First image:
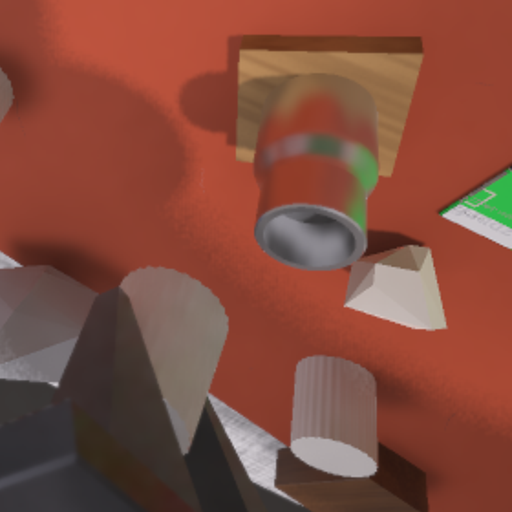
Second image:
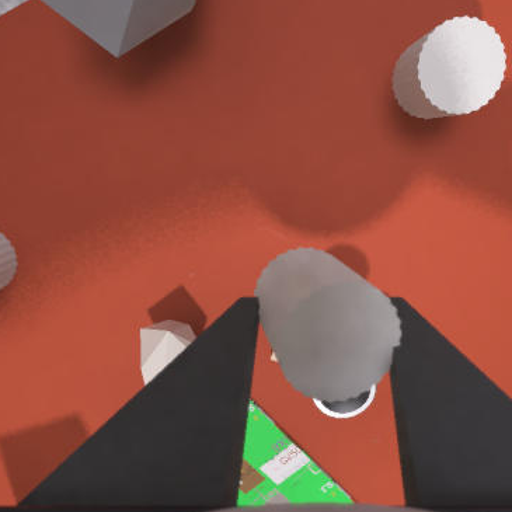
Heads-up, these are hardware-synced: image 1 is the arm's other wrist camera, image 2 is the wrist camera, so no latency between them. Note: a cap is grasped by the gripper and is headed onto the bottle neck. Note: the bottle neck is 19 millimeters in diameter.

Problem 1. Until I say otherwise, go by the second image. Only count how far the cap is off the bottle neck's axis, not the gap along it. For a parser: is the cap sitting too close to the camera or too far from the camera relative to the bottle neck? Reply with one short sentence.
It is too close to the camera.
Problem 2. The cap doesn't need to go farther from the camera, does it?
Yes, it does.
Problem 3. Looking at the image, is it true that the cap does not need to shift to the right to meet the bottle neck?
No
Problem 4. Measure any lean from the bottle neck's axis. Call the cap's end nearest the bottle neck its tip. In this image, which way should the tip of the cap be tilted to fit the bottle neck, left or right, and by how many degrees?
Right, 12 degrees
